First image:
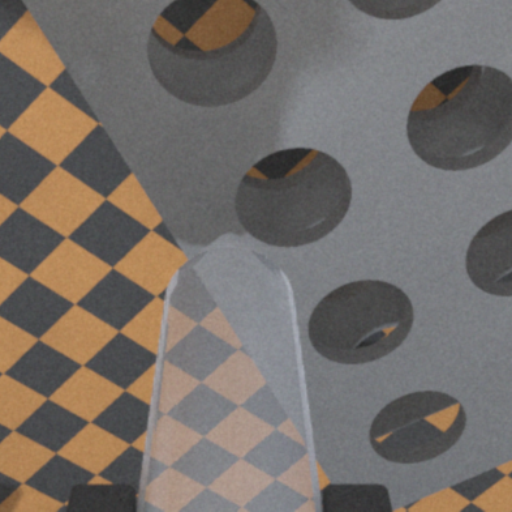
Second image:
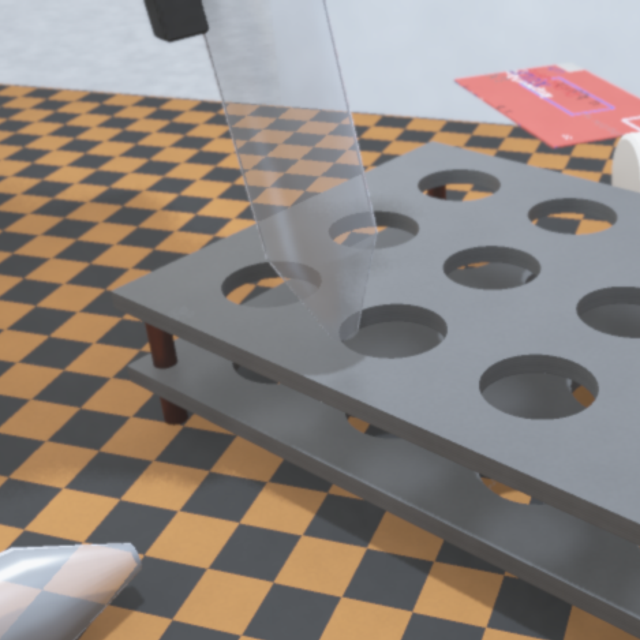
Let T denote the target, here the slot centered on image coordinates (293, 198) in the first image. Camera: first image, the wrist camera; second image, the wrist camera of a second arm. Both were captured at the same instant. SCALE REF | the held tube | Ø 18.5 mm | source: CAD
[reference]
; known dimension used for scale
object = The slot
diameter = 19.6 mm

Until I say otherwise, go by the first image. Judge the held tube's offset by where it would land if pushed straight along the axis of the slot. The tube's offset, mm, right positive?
-12 mm

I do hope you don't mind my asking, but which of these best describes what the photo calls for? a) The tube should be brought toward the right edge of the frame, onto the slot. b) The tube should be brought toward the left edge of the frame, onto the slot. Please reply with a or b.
a

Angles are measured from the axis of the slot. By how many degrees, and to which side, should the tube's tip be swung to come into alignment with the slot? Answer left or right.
4 degrees, left

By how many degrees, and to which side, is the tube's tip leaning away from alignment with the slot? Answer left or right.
4 degrees, right

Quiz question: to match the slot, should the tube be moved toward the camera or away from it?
Toward it

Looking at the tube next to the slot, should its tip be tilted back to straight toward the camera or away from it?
Its tip should be tilted back toward the camera.

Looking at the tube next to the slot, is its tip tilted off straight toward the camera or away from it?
Its tip is tilted off away from the camera.

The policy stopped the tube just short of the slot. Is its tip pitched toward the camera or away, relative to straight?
Its tip is pitched away from the camera.
